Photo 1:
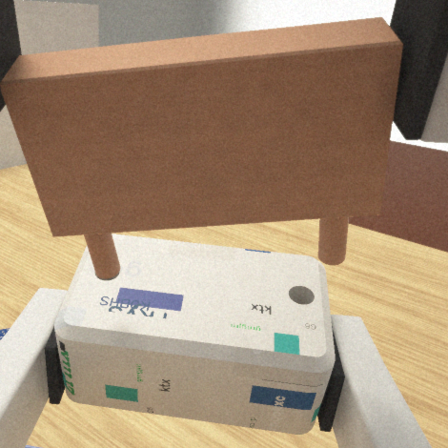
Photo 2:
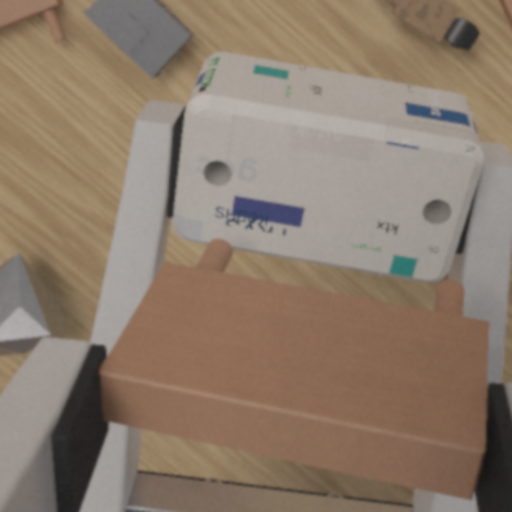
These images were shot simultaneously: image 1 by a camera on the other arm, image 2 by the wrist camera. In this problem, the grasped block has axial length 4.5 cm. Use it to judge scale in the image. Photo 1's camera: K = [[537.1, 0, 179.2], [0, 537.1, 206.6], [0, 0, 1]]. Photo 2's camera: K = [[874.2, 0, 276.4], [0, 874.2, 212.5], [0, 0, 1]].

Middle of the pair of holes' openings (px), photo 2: (327, 192)

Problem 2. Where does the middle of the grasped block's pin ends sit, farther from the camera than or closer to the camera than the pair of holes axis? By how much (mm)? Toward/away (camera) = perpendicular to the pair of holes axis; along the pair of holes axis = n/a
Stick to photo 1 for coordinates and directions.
8.4 mm closer

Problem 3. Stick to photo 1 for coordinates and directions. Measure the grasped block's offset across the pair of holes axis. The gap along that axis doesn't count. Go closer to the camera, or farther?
Farther.
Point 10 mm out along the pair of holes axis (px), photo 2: (326, 218)
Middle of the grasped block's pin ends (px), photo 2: (333, 268)

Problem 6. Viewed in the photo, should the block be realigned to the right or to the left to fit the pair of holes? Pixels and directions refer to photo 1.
Left

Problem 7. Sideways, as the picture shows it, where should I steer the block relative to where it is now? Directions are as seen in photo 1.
Further left
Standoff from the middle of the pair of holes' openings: 14.0 mm
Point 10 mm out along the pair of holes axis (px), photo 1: (205, 250)
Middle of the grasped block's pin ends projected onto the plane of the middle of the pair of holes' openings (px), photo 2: (334, 229)
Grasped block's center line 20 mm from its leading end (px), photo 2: (314, 332)
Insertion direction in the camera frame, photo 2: [0.07, -0.51, 0.86]
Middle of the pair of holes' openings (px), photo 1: (202, 283)
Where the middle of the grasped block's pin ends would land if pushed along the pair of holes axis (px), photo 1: (213, 312)
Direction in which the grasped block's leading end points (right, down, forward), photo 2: [0.22, -0.50, 0.84]

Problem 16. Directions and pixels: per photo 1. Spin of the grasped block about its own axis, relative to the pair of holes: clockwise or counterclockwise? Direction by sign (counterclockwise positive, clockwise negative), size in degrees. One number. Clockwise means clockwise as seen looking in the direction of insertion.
6

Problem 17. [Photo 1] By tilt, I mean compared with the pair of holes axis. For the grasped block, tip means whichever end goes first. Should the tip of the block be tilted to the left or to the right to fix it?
The tip should be tilted to the left.

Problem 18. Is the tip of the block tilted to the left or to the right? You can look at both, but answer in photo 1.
The tip is tilted to the right.
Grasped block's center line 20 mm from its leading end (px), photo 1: (208, 184)
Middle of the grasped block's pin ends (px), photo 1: (217, 265)

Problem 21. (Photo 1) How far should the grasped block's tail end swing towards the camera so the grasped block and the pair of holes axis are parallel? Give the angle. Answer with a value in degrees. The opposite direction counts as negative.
-1
